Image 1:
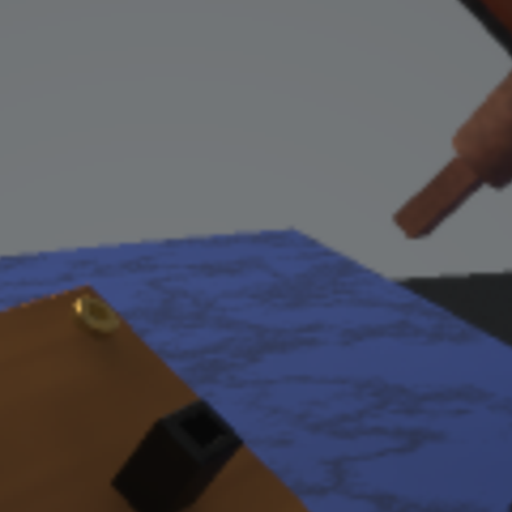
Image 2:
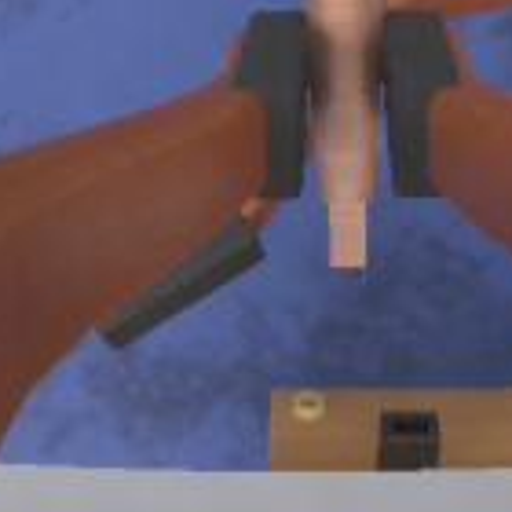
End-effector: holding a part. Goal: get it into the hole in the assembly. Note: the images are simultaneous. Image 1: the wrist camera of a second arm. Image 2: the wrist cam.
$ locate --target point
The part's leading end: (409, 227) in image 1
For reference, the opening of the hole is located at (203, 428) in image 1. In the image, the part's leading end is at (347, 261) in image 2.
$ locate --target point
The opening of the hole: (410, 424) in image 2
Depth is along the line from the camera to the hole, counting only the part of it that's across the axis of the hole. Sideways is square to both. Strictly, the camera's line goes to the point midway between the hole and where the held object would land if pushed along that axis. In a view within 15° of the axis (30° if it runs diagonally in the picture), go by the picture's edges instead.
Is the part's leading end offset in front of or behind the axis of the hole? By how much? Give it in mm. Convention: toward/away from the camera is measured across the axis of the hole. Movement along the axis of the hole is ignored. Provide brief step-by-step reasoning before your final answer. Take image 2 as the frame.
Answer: Image 2: leading end at (347, 261), hole at (410, 424)
Image 1: leading end at (409, 227), hole at (203, 428)
Let g be the gap along the axis, d the offset away from image 2's camera, and s the offset to the right in image 2
s ≈ -9.2 mm
In image 2 it looks 19.2 mm out along the axis: 0.77 g + 0.64 d + 0.02 s = 19.2
In image 1 it looks 3.4 mm across the axis (right is positive): 0.94 d - 0.34 s = 3.4
Solving: g = 24.9 mm, d = 0.3 mm
Answer: 0.3 mm behind
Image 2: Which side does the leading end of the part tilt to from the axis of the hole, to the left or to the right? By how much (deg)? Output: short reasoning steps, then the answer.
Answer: Leading end at (347, 261)
30 mm back along its center line: (345, 23)
If it were straight, that would be at (357, 33)
The difference has a component of 13.0 px to the left
At about 8.87 px/mm, that's 13.0 / 8.87 = 1.5 mm
Its back end leans asin(1.5 / 30) = 3° that way, so its leading end points to the right
Answer: 3° right
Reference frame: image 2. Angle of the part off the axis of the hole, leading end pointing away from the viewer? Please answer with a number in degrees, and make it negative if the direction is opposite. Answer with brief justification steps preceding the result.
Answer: If it were straight, the part would be seen about 57° from end-on
It's seen about 64° from end-on
Its back end leans 64 - 57 = 7° away from the viewer, so its leading end points toward the viewer
Answer: -7
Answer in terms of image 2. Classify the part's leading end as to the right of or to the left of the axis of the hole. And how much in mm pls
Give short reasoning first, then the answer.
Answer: Leading end at (347, 261), hole at (410, 424)
Gap along the axis ≈ 25.0 mm
Pushed straight in, it lands at (341, 418)
Its miss has a component of 69.5 px to the left
Scale that way ≈ 7.58 px/mm
Offset = 69.5 / 7.58 = 9.2 mm
Answer: 9.2 mm left
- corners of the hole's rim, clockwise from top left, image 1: (178, 422), (205, 409), (228, 433), (202, 447)
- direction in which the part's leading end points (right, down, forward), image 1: [-0.59, 0.53, 0.61]
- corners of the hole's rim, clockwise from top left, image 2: (391, 417), (427, 417), (429, 432), (393, 432)
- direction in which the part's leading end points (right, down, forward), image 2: [0.01, 0.96, 0.27]
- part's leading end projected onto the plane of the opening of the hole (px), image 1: (260, 412)
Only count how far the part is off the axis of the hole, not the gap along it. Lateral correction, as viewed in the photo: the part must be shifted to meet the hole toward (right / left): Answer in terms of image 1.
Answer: Left
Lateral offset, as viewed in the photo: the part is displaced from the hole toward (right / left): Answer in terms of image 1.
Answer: Right
